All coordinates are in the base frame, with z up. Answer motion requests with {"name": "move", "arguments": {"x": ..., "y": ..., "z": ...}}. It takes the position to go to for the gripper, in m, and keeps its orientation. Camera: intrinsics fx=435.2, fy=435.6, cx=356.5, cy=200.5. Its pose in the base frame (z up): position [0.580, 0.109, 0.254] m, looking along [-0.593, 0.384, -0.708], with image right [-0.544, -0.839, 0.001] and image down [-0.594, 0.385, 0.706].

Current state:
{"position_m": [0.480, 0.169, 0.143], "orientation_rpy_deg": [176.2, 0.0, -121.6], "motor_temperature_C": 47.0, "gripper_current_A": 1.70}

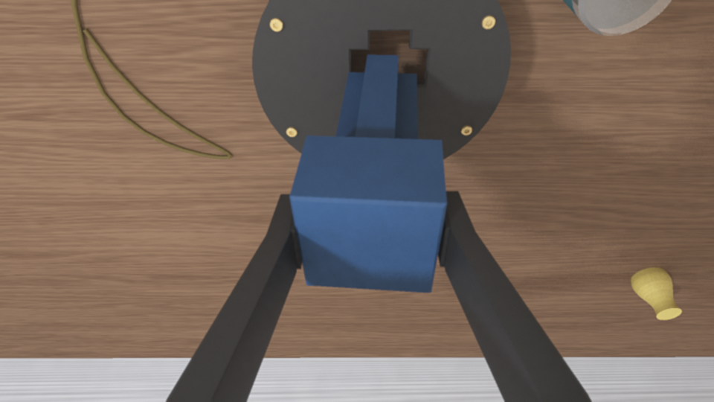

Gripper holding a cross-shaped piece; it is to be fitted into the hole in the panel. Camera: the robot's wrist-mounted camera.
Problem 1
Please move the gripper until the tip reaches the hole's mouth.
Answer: {"name": "move", "arguments": {"x": 0.483, "y": 0.163, "z": 0.136}}
